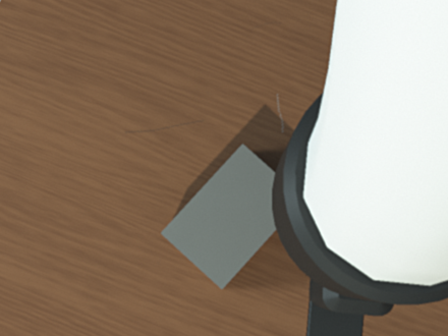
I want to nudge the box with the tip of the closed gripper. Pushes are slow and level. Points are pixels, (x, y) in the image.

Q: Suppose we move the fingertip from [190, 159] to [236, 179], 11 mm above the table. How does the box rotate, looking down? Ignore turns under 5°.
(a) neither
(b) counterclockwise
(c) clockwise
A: c
